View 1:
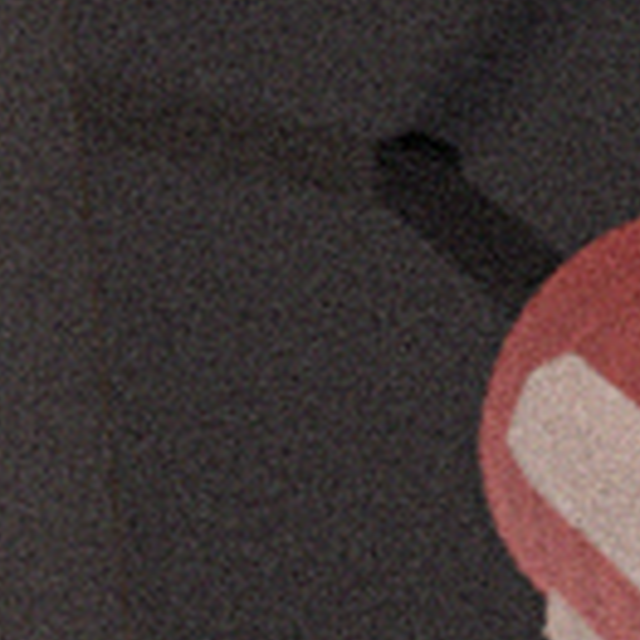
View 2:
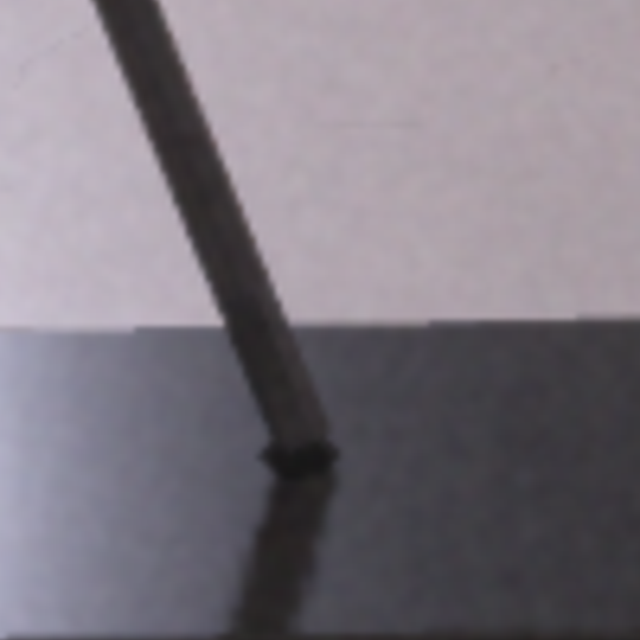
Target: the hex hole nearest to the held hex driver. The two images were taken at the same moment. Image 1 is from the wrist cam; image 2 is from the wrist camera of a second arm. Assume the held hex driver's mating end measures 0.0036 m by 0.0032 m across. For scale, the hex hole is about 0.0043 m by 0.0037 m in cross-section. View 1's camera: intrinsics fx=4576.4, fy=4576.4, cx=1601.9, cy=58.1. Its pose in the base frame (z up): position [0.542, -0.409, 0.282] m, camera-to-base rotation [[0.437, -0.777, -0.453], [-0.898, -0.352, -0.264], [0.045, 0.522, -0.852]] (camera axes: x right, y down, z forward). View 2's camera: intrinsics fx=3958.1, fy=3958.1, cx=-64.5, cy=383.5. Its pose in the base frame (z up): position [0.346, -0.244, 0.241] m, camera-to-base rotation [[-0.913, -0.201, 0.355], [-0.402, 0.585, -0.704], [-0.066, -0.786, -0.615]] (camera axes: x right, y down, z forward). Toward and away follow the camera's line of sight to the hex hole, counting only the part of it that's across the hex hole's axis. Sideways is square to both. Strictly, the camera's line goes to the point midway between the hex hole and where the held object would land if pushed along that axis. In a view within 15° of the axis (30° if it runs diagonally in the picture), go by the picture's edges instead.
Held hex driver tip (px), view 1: (412, 182)
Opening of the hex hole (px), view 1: (415, 167)
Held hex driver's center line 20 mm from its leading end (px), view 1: (516, 267)
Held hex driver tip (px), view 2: (304, 442)
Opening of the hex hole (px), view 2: (300, 455)
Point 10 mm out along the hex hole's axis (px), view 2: (298, 322)
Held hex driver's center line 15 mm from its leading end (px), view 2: (211, 213)
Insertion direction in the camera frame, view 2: [0.07, 0.79, 0.61]
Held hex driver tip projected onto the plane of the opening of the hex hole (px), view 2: (304, 455)
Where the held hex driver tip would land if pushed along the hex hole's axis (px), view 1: (416, 172)
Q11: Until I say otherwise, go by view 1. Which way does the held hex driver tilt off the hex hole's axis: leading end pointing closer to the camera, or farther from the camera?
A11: Farther
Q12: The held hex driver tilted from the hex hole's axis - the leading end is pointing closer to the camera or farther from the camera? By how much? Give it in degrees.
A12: 28° farther
